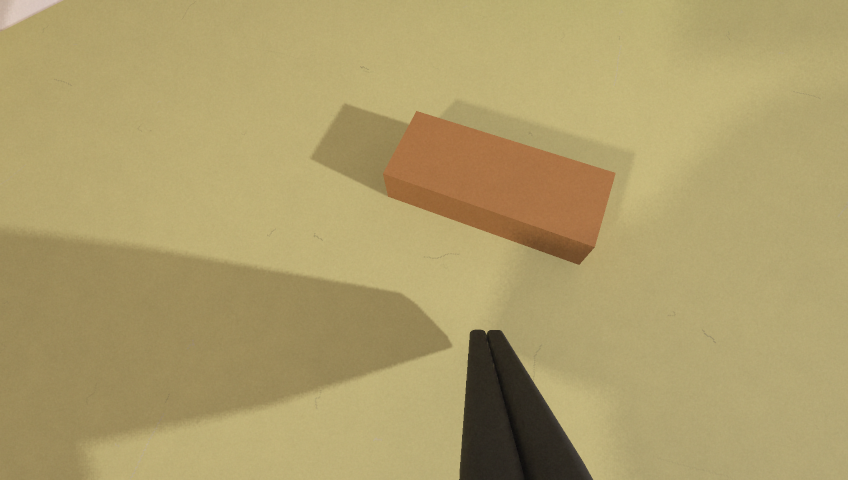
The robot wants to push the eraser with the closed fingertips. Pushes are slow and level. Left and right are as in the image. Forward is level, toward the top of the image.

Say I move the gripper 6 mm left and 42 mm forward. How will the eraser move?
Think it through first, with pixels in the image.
The push goes from (485, 345) to (450, 181).
In the image, it goes mostly up.
The center of mass is at (495, 185). Projected to the push's height, it's at (496, 181).
The push's line passes left of the center of mass.
Pushing up, left of the center of mass, turns it clockwise.
Answer: It slides, and turns clockwise by about 20° (seen from above).

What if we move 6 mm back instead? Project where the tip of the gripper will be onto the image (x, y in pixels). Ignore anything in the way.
(486, 376)
